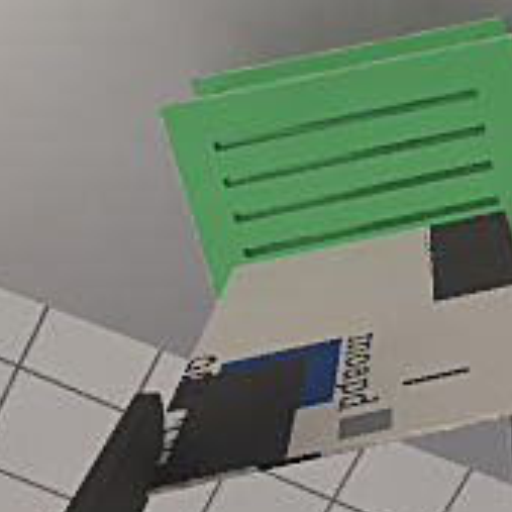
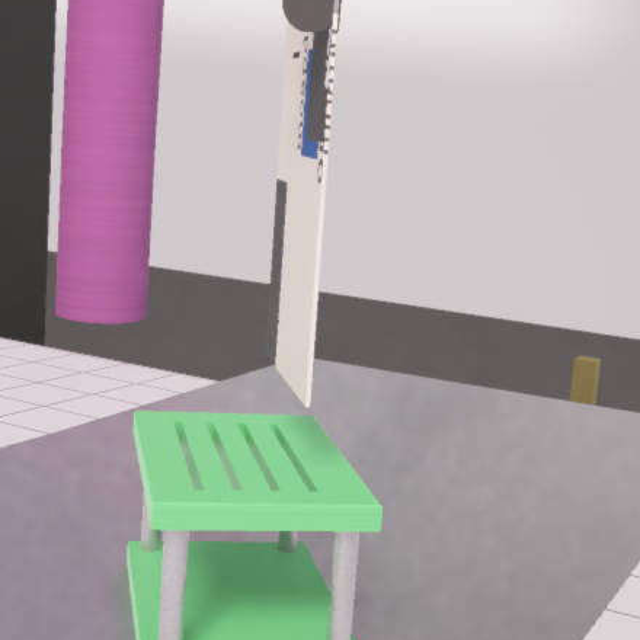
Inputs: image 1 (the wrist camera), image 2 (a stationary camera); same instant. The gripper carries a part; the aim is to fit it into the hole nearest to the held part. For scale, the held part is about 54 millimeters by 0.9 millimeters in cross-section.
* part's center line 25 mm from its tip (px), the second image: (293, 268)
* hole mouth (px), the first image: (372, 226)
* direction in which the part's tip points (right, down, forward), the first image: [-0.12, -0.28, 0.95]
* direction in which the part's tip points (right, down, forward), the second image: [-0.07, 0.98, 0.18]
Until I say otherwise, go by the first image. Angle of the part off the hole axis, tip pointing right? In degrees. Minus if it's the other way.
0
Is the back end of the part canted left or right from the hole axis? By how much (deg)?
0°
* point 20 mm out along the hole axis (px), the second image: (297, 368)
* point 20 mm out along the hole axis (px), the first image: (369, 256)
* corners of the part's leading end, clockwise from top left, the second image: (266, 356), (269, 356), (308, 406), (304, 406)
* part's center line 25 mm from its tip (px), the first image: (366, 282)
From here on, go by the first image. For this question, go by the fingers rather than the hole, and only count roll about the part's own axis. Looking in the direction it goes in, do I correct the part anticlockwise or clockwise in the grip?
clockwise
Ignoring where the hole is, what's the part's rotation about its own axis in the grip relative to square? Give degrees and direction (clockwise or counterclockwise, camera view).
12° counterclockwise
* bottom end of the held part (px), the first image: (371, 239)
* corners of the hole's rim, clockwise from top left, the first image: (244, 248), (496, 195), (498, 204), (247, 257)
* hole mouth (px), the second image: (291, 454)
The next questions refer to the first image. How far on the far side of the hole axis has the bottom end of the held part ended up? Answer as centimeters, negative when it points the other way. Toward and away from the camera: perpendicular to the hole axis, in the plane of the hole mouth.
-0.2
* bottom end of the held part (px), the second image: (285, 378)
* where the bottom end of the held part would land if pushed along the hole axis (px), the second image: (280, 453)
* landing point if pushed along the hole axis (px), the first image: (373, 215)
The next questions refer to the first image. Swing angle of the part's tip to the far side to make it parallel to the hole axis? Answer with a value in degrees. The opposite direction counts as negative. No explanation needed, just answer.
0
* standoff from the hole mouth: 1.7 cm
